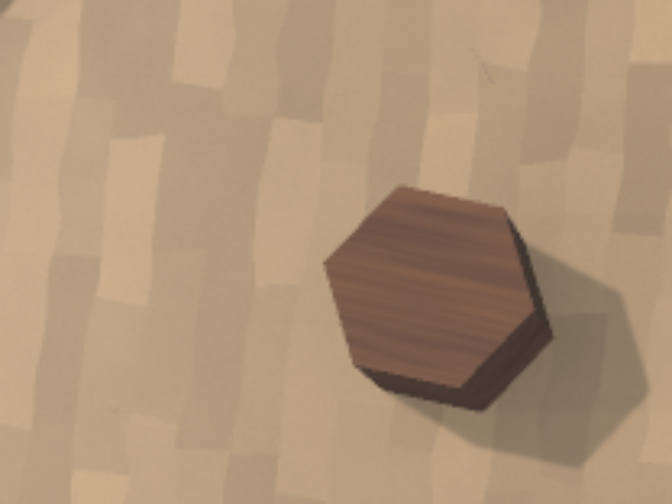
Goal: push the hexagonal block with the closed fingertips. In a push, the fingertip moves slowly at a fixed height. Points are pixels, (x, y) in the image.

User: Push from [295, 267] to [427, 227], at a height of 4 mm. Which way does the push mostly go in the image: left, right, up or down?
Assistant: right

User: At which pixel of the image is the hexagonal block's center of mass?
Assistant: [441, 301]

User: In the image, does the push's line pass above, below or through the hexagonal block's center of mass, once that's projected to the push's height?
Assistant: Above it

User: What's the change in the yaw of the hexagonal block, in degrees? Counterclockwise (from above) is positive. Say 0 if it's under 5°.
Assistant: -21
